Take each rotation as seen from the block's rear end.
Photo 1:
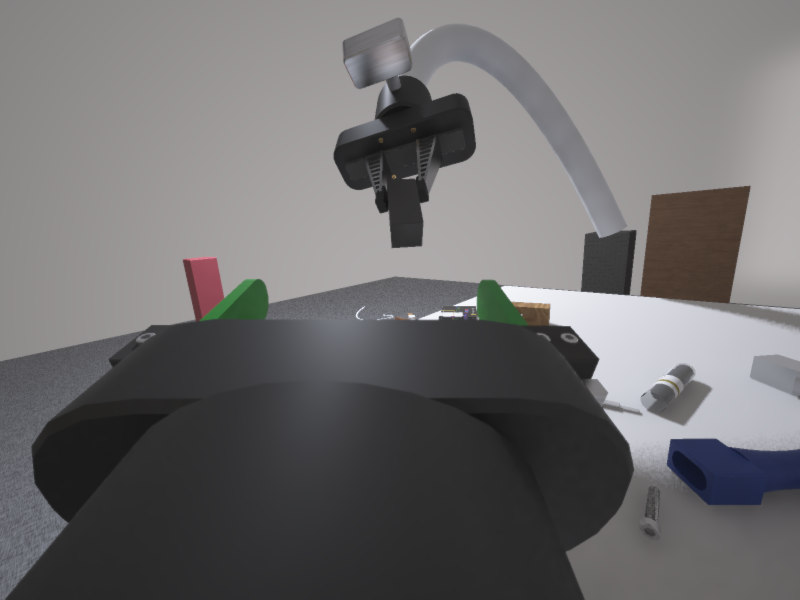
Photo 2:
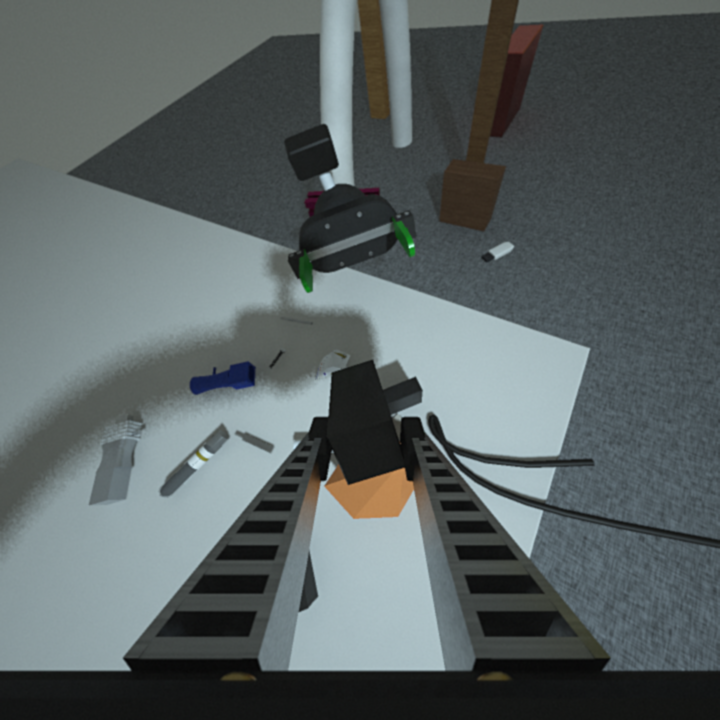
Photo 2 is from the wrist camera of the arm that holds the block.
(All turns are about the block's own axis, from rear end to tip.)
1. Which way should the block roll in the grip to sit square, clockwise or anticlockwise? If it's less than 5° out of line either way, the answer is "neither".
Clockwise
